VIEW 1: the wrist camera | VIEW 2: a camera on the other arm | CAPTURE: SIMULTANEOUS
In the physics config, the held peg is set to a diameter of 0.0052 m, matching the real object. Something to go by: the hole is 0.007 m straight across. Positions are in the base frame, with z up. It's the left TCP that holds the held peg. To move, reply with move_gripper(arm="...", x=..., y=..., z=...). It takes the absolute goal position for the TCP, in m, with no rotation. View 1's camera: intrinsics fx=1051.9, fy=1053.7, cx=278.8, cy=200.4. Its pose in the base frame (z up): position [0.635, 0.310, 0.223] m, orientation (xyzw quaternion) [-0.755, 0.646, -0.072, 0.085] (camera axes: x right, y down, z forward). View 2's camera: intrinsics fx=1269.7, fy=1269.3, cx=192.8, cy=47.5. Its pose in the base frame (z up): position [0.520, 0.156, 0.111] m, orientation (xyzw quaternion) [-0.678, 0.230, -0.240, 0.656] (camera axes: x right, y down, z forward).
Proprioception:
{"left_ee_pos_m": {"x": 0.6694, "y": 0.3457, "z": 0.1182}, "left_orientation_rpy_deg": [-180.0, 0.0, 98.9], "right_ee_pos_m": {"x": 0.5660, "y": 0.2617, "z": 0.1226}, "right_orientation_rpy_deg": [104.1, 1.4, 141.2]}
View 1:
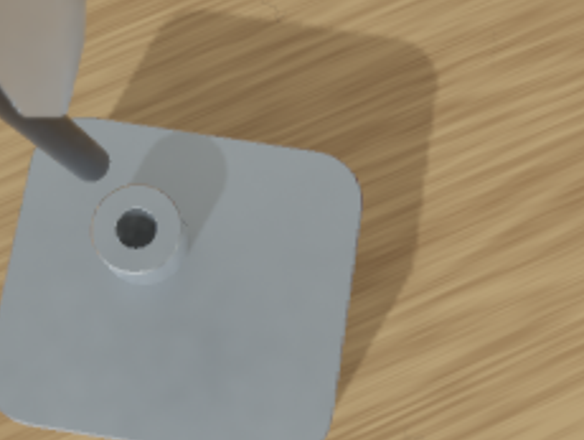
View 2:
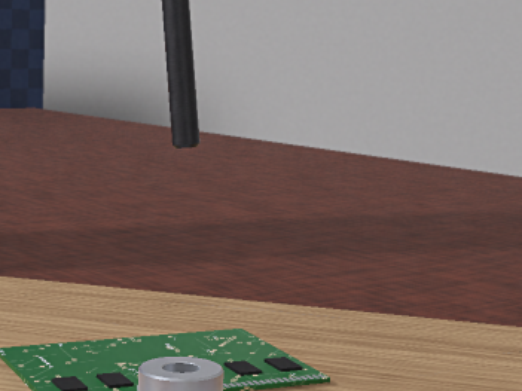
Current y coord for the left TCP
0.3457 m
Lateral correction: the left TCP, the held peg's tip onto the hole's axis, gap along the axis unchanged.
move_gripper(arm="left", x=0.6690, y=0.3452, z=0.1182)
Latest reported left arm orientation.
[-180.0, 0.0, 98.9]
